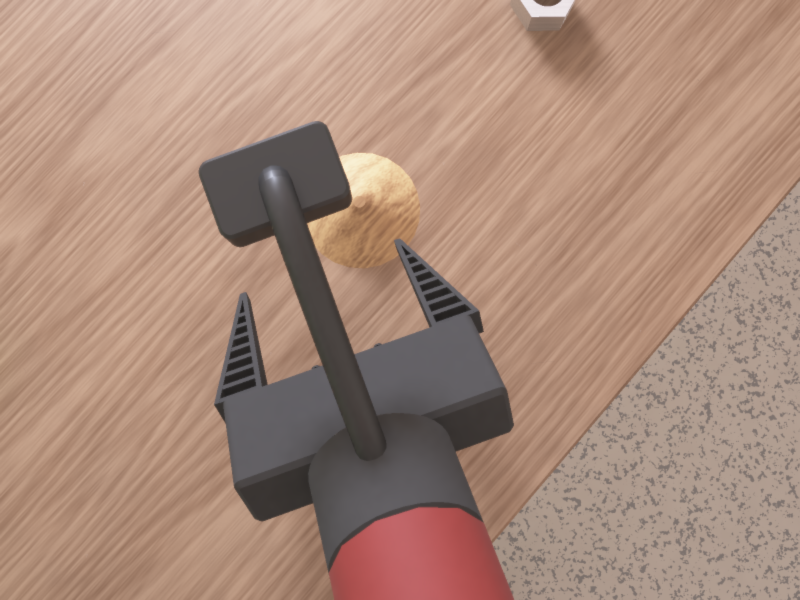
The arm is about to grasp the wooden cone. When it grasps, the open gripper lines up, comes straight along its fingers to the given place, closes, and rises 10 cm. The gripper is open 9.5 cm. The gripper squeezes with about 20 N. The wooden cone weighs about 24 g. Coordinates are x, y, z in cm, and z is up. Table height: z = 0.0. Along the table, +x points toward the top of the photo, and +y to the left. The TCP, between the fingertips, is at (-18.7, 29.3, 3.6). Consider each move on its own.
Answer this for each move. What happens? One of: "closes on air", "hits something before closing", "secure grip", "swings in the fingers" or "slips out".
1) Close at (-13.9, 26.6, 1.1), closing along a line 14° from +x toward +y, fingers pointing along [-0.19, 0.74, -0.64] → slips out
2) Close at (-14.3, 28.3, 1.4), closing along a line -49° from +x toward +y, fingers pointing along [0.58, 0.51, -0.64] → slips out
